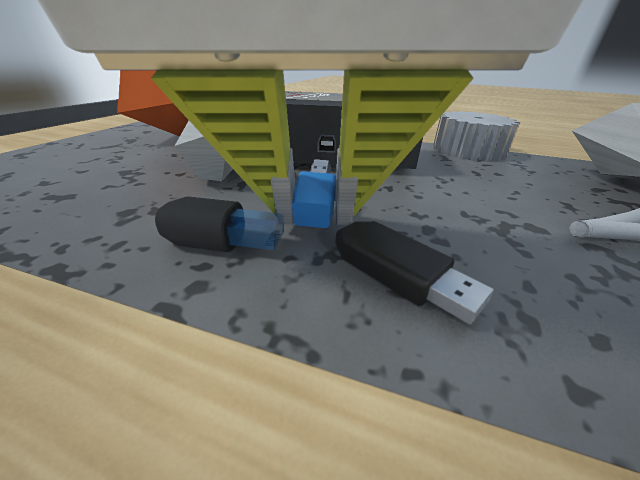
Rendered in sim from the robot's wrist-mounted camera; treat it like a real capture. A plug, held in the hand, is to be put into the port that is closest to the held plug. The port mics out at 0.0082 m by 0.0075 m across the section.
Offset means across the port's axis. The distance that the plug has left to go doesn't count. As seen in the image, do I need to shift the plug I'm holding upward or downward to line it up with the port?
downward

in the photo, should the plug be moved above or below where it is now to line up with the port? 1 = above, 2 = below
2

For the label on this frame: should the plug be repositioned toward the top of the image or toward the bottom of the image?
Bottom

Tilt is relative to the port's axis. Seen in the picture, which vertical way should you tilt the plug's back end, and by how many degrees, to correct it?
Up, 14°

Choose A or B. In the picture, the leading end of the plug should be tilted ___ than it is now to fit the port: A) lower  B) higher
A

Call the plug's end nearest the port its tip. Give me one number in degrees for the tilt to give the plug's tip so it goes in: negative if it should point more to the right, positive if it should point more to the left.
+4°

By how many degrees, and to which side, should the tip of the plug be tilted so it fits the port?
4° to the left

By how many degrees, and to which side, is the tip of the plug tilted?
4° to the right
